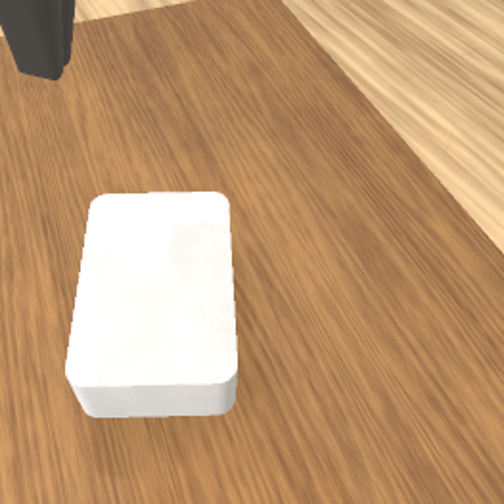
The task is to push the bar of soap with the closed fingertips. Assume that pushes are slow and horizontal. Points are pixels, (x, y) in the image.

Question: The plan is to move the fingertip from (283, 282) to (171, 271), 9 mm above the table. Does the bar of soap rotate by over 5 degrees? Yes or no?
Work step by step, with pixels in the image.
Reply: In the image, it goes mostly left.
The center of mass is at (159, 296).
The push's line passes above the center of mass.
Pushing left, above the center of mass, turns it counterclockwise.
Answer: Yes
